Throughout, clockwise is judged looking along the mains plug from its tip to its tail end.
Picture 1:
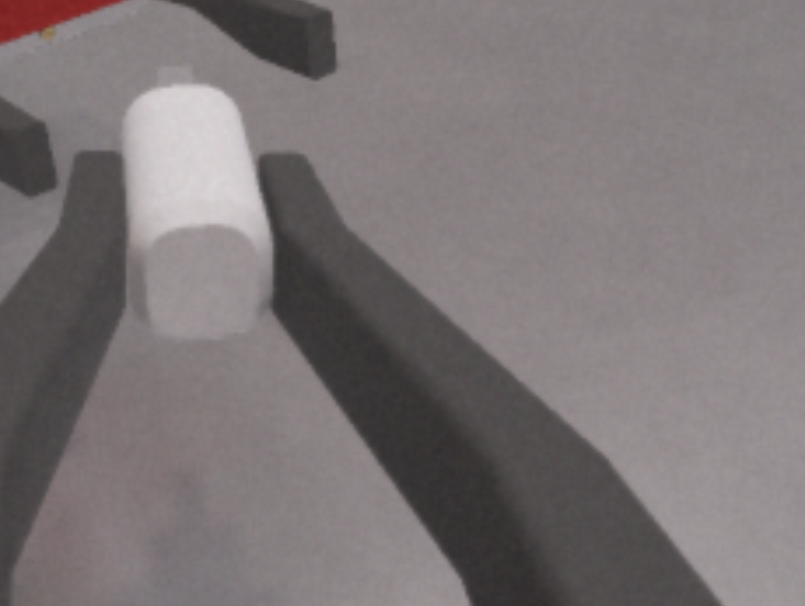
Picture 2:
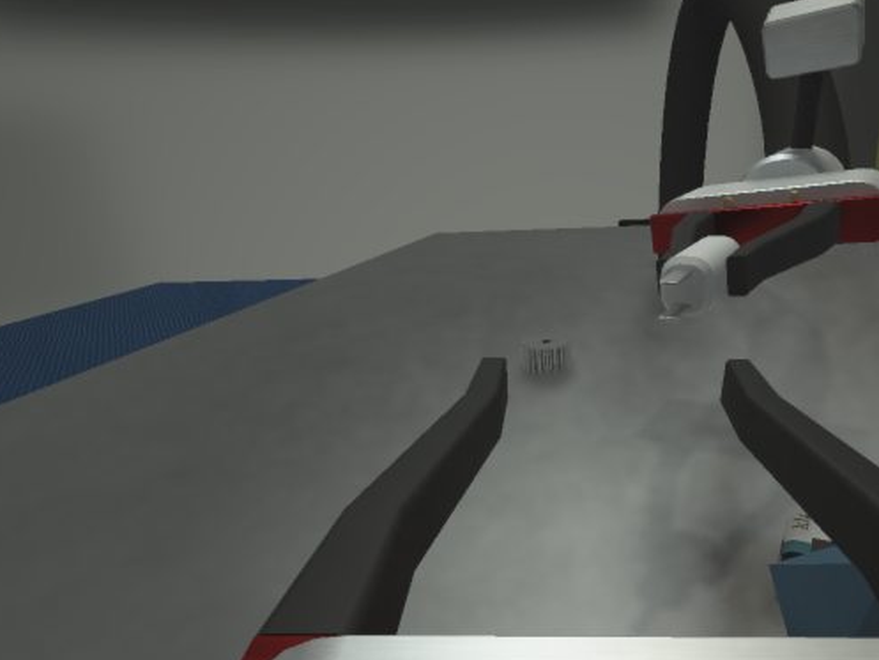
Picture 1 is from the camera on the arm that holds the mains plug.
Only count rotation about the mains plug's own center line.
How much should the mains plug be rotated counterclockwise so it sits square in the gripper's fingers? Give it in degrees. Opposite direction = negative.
6
